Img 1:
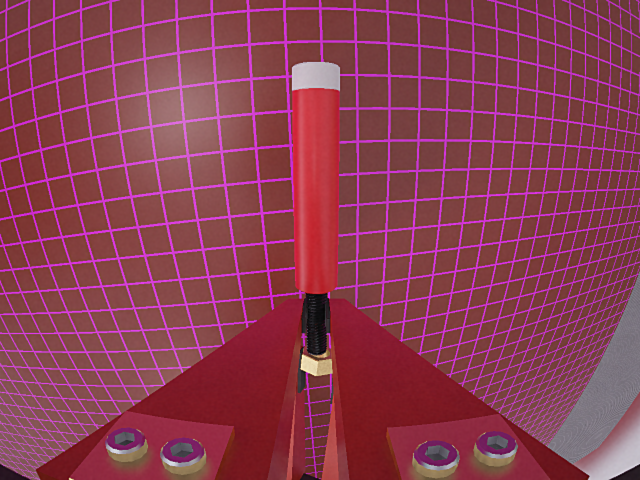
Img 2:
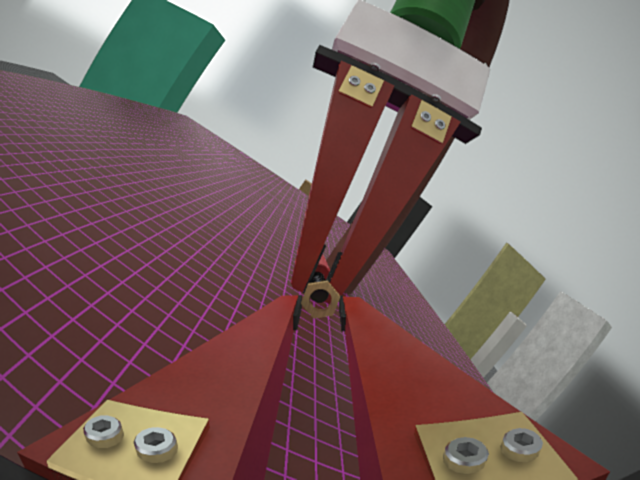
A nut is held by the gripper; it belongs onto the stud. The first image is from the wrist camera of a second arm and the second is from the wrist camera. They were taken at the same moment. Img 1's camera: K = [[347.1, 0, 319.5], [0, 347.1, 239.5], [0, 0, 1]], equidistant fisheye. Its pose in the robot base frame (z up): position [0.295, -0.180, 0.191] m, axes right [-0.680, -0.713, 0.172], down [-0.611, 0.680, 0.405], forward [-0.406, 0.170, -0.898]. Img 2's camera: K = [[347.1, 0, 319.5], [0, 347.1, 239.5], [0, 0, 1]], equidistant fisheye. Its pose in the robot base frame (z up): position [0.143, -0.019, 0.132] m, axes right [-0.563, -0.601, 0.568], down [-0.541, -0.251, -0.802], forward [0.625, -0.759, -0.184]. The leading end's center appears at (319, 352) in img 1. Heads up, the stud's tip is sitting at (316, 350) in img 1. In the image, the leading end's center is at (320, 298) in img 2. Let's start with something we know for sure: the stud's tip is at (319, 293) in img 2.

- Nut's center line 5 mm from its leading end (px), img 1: (317, 362)
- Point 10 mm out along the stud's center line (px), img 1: (316, 370)
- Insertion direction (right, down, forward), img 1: [0.00, -0.96, -0.28]
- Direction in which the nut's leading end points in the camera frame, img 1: [0.12, -0.98, -0.18]
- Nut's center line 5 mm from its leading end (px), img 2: (320, 299)
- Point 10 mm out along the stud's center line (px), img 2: (320, 300)
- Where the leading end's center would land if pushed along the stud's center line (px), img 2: (320, 297)
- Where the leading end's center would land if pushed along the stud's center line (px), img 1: (319, 348)
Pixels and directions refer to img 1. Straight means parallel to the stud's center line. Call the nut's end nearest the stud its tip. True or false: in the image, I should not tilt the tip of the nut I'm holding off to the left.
False
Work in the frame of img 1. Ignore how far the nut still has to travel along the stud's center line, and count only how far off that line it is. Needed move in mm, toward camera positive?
1.1 mm
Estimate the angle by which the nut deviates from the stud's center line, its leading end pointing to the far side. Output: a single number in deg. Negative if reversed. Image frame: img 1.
6
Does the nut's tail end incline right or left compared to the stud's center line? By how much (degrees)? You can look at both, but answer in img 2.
4° left
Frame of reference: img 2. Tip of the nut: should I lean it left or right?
Left.
